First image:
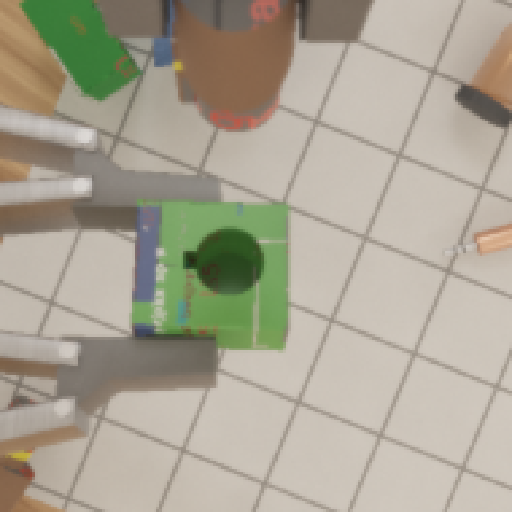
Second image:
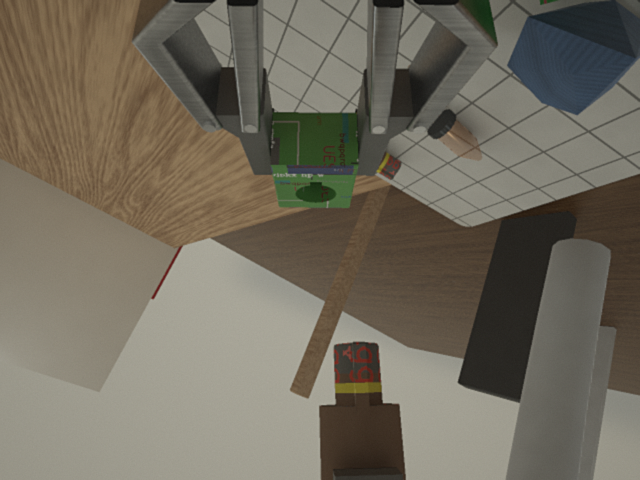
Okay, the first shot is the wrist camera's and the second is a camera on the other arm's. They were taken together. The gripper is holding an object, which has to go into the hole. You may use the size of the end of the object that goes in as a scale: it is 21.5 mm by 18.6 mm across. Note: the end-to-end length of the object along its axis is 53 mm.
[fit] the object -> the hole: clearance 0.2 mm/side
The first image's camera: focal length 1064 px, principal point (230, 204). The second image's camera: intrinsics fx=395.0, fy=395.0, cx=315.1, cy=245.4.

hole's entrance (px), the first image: (229, 261)
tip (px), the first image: (237, 94)
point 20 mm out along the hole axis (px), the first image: (230, 238)
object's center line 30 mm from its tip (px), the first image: (236, 20)
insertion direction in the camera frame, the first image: [-0.01, 0.34, 0.94]
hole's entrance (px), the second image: (315, 194)
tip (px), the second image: (355, 344)
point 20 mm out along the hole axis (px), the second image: (315, 235)
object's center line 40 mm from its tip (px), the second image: (361, 453)
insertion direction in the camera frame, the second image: [0.01, -0.95, 0.31]
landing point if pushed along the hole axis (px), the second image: (351, 195)
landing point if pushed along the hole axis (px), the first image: (232, 202)
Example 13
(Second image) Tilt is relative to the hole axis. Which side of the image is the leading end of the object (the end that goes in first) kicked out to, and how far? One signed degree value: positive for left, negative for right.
2°
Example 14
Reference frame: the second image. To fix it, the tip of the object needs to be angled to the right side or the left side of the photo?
It needs to be angled to the right side.
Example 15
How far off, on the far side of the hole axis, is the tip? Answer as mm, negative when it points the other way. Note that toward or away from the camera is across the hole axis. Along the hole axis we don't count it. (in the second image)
+1.4
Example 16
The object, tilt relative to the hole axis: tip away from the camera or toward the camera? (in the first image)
toward
